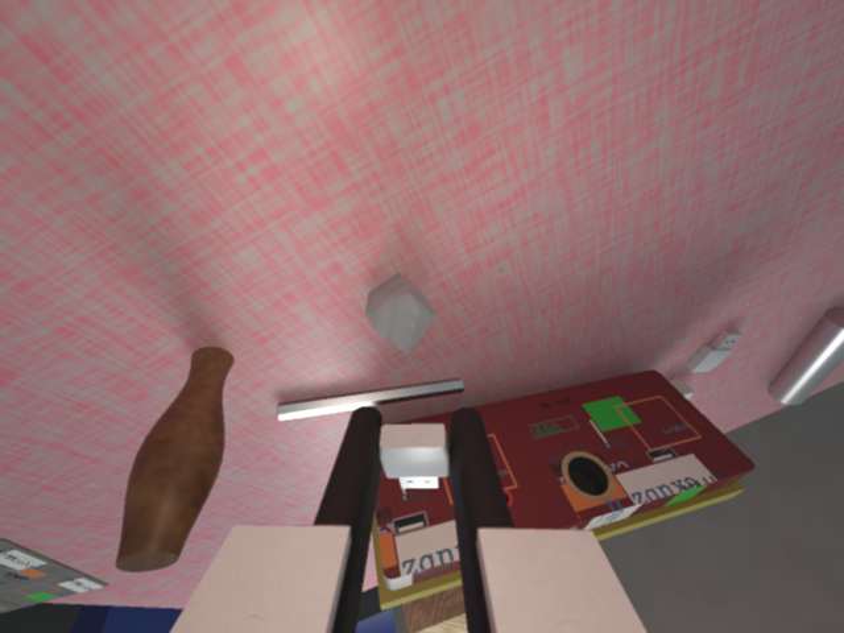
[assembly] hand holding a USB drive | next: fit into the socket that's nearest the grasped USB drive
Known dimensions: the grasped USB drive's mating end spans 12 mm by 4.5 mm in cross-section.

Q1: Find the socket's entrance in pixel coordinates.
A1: (410, 523)
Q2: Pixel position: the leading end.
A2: (419, 480)
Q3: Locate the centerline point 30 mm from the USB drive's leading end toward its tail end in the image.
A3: (412, 437)
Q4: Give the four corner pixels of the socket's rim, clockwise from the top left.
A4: (393, 521), (424, 512), (427, 526), (395, 535)
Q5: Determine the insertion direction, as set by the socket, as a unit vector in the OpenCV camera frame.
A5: [-0.02, 0.77, 0.64]
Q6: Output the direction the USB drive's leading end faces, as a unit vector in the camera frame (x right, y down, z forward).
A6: [0.06, 0.72, 0.69]
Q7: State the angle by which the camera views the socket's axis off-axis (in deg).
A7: 18 degrees
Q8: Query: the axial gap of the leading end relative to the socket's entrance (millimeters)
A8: 34.5 mm
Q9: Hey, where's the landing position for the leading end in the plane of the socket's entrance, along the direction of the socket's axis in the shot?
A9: (418, 520)
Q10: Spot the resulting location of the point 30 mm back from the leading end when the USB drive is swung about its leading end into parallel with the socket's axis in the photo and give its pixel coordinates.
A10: (421, 430)
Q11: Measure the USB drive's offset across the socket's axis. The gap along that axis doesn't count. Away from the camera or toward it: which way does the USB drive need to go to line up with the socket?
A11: toward
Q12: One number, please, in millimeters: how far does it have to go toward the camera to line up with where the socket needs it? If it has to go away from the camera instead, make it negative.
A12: +1.2 mm
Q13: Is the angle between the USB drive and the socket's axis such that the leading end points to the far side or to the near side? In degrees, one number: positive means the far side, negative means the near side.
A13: 4
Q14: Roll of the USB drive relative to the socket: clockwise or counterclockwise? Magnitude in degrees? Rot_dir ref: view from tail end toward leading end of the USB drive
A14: clockwise, 14 degrees
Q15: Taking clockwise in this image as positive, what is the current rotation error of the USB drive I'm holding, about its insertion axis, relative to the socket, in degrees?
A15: +14°
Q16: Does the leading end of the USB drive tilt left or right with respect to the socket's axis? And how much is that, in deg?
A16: right, 4 degrees
